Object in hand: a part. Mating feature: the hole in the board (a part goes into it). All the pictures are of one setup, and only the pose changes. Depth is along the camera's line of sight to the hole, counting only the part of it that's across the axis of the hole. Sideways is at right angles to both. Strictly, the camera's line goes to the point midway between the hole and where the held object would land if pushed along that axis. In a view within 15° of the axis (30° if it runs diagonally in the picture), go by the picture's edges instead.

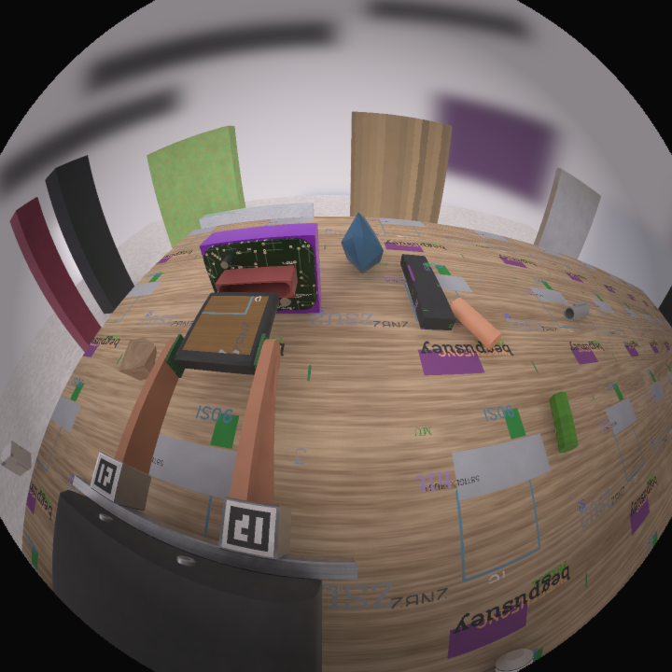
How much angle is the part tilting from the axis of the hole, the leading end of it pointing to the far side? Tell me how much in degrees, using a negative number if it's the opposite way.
0

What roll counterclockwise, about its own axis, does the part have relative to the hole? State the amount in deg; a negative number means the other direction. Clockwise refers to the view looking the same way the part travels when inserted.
-3

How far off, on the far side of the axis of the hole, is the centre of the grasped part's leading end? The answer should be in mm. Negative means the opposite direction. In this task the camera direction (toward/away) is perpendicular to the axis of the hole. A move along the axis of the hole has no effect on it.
+4.8

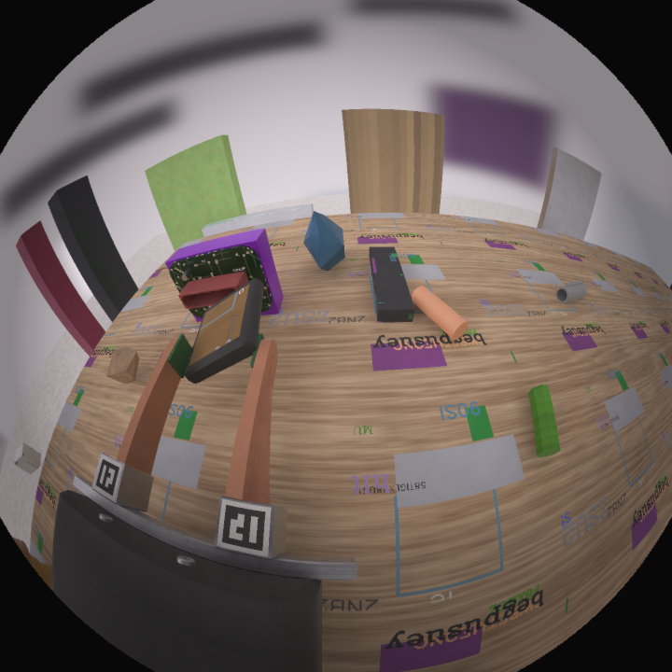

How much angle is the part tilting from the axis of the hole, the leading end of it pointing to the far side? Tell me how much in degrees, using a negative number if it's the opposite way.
+8

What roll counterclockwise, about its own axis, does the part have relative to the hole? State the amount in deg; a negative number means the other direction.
+20

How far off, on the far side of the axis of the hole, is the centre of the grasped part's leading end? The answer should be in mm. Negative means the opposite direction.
-15.7

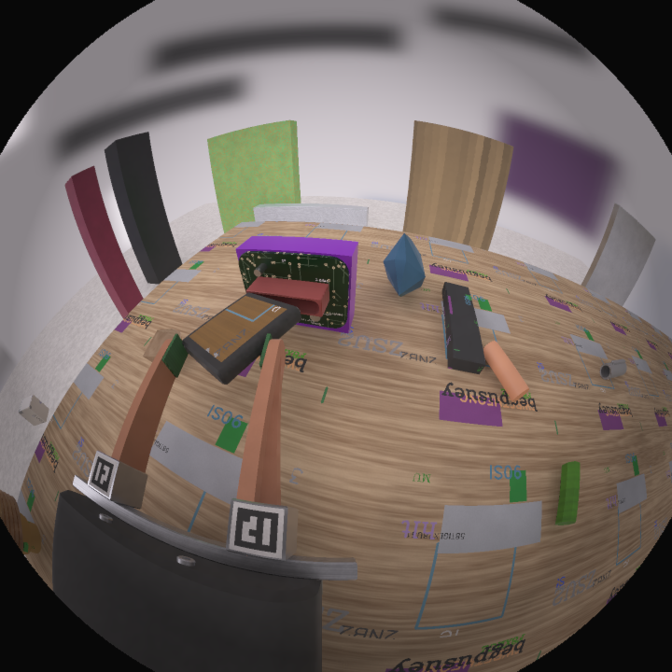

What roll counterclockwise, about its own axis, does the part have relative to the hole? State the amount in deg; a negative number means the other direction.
+8

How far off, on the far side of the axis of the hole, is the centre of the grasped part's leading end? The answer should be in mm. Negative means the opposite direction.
-3.0

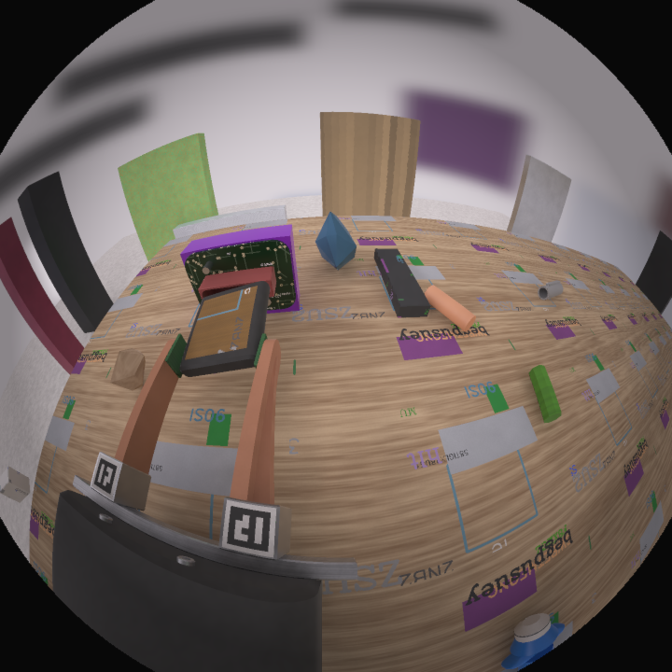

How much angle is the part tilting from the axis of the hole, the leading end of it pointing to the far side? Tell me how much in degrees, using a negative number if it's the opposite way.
-5

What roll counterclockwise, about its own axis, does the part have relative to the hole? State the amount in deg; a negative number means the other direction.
+10

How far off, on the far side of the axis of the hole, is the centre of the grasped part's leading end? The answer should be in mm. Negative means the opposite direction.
-4.1

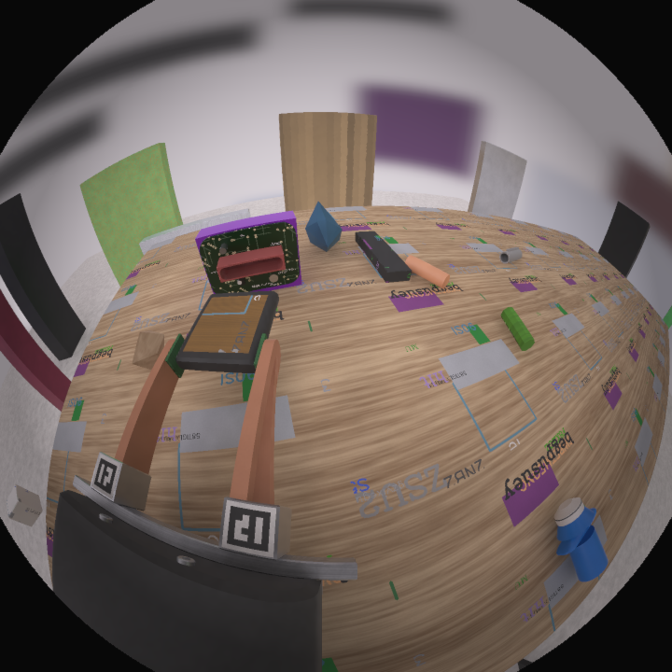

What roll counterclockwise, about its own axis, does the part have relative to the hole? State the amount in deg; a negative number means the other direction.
+1

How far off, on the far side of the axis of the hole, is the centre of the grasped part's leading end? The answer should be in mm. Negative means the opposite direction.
+1.5

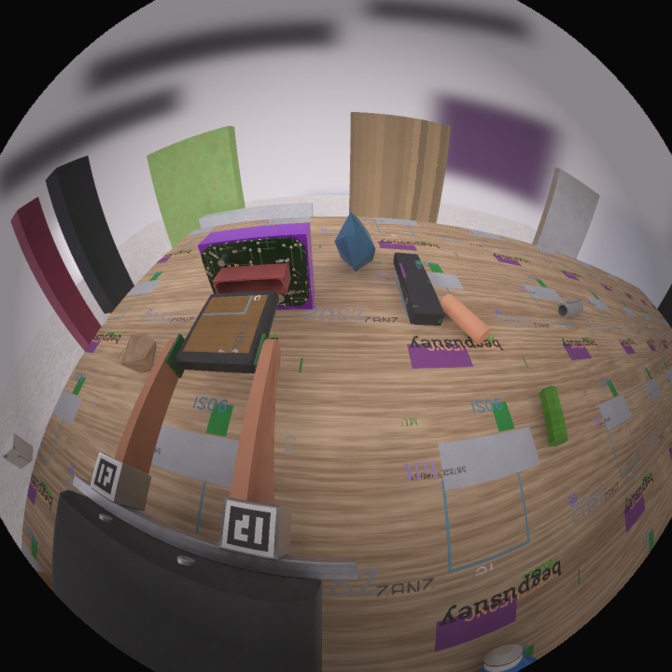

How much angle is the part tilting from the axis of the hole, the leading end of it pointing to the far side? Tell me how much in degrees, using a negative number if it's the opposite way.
0

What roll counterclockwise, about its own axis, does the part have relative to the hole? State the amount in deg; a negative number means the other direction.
0

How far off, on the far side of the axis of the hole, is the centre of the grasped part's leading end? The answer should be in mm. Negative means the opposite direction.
0.0

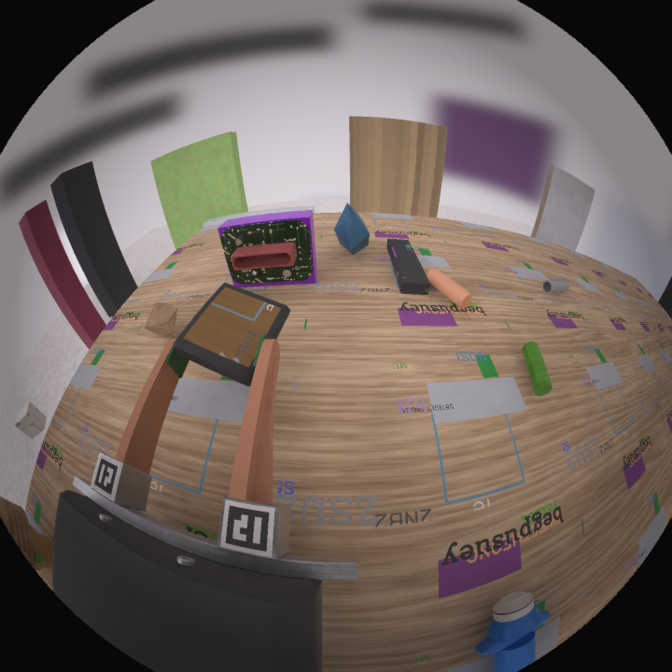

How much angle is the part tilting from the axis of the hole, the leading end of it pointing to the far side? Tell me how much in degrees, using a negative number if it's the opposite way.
-6

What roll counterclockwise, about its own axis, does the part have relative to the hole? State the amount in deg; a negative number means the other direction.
-20

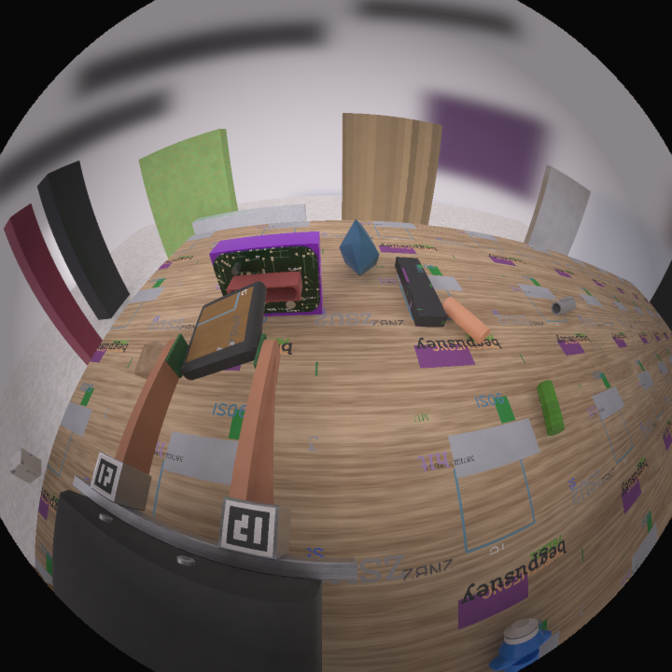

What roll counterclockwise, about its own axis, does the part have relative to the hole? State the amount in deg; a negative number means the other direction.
+16
